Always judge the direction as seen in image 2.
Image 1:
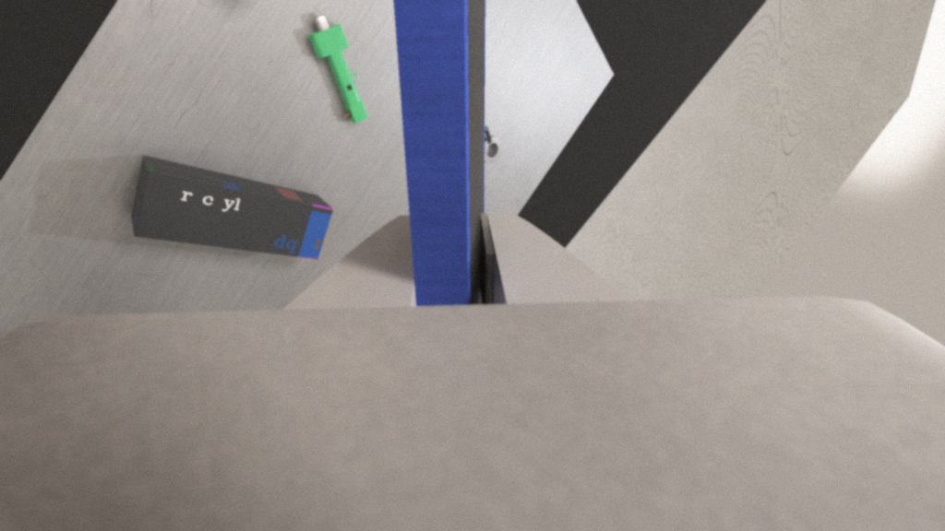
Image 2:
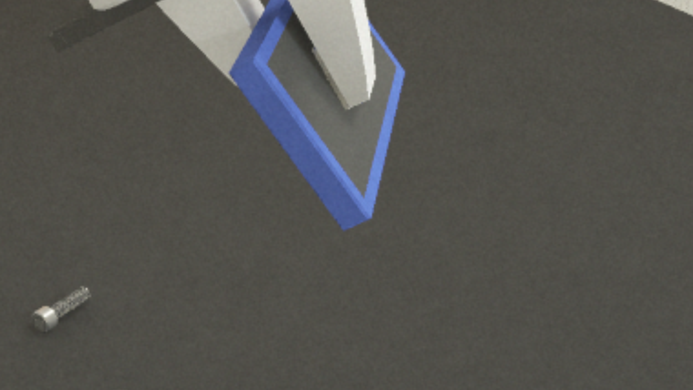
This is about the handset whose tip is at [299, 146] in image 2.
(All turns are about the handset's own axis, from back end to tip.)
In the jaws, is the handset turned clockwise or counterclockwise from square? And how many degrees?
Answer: 6 deg counterclockwise
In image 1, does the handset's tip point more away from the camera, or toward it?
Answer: Away
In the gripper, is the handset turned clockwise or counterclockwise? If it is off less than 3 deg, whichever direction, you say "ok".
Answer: Counterclockwise
